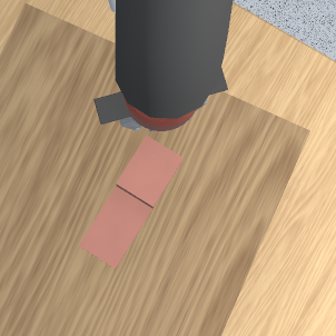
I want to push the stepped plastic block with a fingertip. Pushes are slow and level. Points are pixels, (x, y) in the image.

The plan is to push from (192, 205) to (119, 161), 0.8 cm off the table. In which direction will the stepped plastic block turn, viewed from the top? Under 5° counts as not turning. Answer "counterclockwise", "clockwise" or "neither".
counterclockwise
